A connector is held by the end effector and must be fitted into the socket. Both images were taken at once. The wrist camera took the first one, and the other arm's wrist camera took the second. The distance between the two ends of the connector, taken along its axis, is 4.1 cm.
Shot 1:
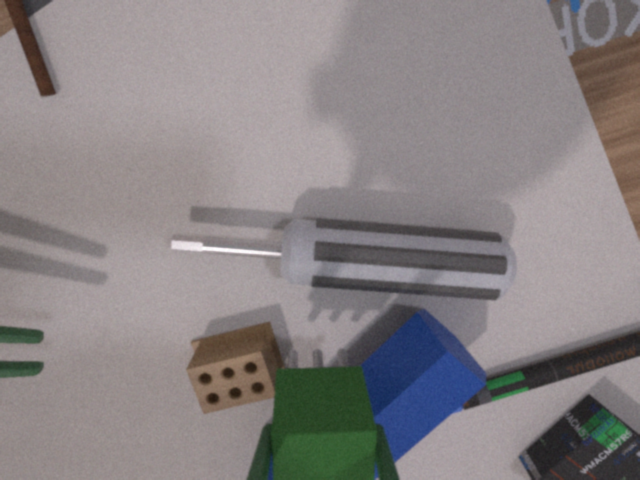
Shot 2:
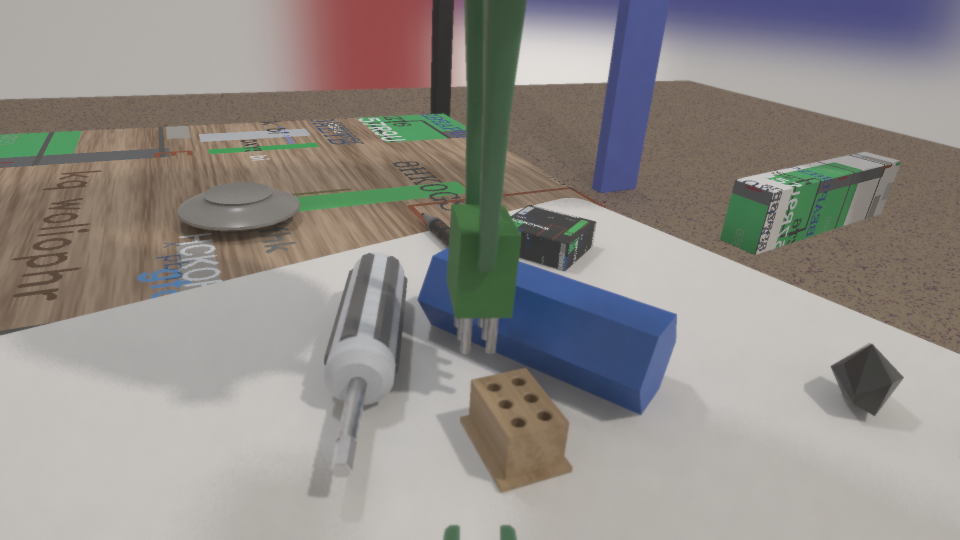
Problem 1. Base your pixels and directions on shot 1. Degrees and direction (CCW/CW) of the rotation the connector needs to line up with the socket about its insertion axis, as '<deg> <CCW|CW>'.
15 CCW

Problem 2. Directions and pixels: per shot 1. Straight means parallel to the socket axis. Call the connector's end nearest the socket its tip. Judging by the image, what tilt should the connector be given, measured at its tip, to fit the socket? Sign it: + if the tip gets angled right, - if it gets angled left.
2°

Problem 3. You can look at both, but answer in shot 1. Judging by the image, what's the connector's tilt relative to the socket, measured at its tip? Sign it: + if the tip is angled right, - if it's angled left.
-2°

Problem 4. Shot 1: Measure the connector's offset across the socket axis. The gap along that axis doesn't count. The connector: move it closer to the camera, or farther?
Farther

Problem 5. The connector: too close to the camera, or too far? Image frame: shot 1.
Too close

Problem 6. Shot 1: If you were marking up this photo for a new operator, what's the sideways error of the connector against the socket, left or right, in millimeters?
Right, 27.2 mm

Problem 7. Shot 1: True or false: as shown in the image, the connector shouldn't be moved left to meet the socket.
False
